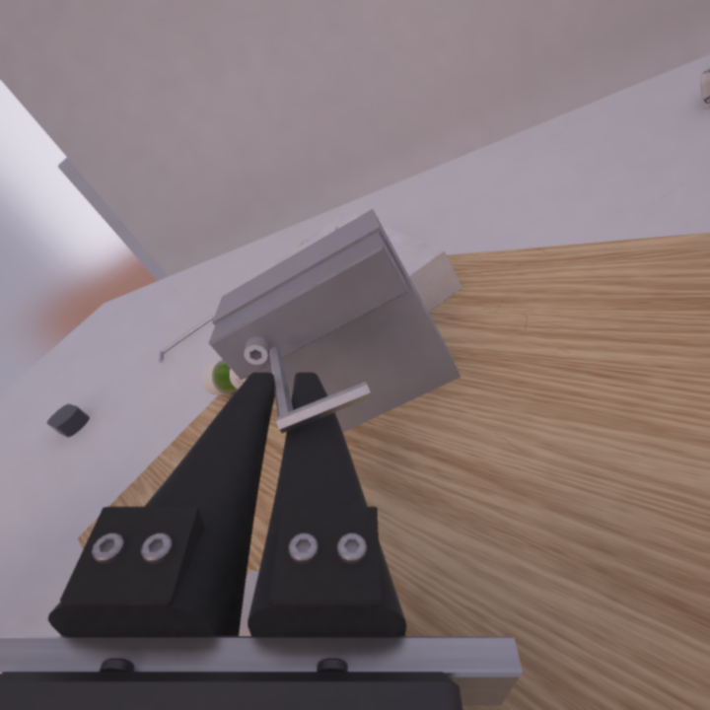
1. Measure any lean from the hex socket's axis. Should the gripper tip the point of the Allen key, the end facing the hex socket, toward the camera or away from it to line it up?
Toward the camera

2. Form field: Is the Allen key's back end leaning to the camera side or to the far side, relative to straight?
The back end leans 16.8° to the camera side.

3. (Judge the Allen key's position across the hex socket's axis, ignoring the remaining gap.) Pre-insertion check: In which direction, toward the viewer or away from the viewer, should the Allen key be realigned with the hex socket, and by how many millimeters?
Away from the viewer, 5.3 mm

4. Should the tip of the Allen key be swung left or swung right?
It should be swung right.

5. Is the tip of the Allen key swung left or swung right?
It's swung left.

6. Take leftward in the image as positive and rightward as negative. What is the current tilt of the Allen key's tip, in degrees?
4.3°

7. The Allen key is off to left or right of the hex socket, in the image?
Right

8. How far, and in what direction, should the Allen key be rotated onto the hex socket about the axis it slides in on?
12.6 degrees counterclockwise

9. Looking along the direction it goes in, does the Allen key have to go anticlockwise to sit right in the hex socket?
Yes
